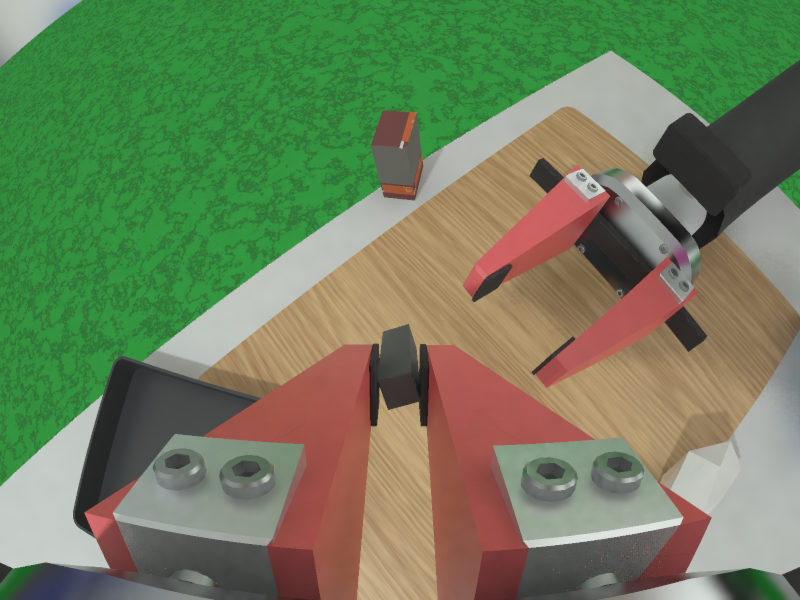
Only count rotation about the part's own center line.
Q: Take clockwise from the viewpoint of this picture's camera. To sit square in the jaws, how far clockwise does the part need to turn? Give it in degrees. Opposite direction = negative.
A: 17.6

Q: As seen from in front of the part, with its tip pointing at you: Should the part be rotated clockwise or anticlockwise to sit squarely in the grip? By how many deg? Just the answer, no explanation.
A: 17.6 deg anticlockwise

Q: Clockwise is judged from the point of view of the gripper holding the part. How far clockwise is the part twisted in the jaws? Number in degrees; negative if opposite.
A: -17.6

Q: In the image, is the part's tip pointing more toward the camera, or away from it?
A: away

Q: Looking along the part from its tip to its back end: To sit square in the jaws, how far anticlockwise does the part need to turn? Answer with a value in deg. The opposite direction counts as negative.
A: 17.6
